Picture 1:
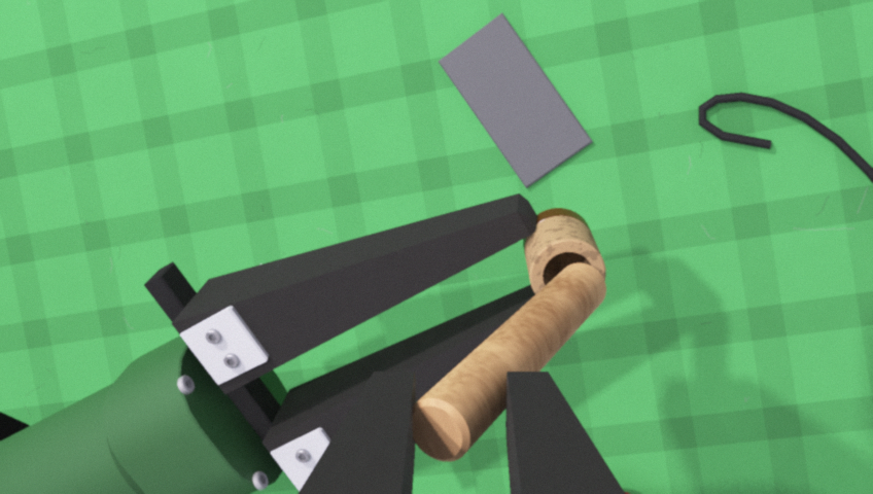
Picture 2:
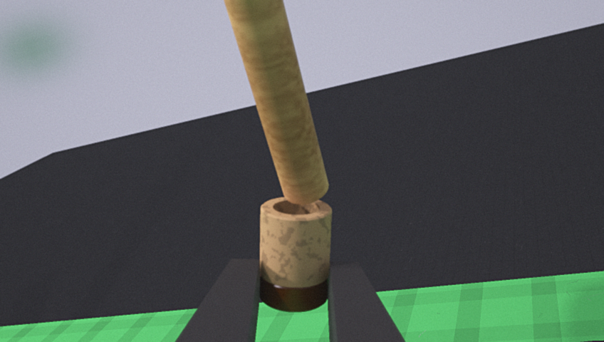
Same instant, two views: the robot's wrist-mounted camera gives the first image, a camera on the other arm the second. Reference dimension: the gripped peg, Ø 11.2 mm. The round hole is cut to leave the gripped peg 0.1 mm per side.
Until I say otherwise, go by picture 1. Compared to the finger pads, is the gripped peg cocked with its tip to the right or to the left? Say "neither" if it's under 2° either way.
right
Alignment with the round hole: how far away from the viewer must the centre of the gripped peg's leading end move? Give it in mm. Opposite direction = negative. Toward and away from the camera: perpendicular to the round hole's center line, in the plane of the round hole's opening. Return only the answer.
-2
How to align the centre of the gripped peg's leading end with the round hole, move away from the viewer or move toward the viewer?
toward
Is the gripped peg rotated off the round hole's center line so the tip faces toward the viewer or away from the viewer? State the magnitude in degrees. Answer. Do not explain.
away, 10°
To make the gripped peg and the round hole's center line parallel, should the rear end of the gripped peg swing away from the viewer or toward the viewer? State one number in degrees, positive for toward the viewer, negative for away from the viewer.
-10
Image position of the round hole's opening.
[567, 275]
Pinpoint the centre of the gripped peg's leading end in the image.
[583, 285]
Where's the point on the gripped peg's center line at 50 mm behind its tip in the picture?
[489, 378]
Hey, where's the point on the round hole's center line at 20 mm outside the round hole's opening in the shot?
[579, 311]
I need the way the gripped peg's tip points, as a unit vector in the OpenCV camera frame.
[0.47, -0.30, 0.83]
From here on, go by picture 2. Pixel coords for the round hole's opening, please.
[296, 207]
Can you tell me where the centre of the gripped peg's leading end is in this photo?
[306, 191]
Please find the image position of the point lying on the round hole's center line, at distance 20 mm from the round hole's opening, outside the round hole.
[298, 126]
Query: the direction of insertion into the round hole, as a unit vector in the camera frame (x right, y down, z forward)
[-0.03, 0.96, 0.26]
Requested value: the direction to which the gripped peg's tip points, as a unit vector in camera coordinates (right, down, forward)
[0.21, 0.77, 0.60]
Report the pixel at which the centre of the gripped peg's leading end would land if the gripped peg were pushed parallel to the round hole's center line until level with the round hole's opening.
[306, 204]
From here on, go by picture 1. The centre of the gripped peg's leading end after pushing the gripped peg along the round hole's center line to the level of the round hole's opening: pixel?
[581, 279]
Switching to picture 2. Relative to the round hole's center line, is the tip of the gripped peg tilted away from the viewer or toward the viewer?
away
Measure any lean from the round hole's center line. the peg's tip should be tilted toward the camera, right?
yes
